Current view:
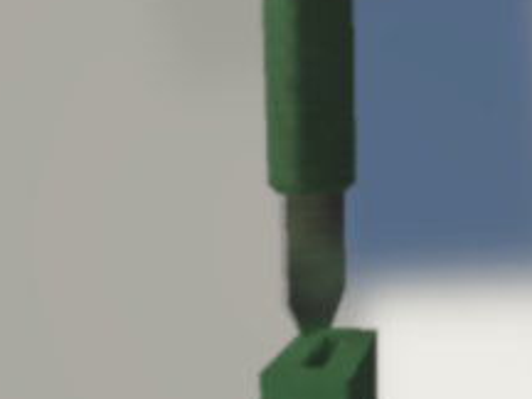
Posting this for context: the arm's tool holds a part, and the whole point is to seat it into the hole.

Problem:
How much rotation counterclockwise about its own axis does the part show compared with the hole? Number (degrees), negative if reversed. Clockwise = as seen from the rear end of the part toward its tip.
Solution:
-22
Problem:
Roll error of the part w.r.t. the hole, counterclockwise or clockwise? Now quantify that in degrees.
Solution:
22° clockwise
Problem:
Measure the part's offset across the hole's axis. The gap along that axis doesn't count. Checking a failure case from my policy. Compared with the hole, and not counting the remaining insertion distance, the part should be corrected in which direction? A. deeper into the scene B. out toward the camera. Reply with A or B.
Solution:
B
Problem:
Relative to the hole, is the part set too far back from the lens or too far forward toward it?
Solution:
Too far back from the lens, 7 mm.
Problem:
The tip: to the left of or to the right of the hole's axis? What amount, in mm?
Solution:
2 mm left
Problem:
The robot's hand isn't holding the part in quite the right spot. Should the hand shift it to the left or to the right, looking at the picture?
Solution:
It should shift it to the right.
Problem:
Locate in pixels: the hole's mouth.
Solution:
(325, 349)
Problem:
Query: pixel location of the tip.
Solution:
(316, 332)
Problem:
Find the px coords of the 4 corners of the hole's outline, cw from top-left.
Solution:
(328, 334), (344, 335), (320, 367), (302, 366)
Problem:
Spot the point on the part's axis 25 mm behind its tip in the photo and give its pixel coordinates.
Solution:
(314, 218)
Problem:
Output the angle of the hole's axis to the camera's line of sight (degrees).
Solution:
74
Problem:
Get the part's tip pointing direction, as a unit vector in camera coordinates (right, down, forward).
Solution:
[0.02, 0.99, 0.11]
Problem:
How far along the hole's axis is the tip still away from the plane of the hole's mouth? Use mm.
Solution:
2 mm
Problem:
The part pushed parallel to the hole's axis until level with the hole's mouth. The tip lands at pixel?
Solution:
(316, 341)
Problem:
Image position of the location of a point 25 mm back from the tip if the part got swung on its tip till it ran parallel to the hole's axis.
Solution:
(314, 218)
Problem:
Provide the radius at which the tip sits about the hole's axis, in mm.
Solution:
7
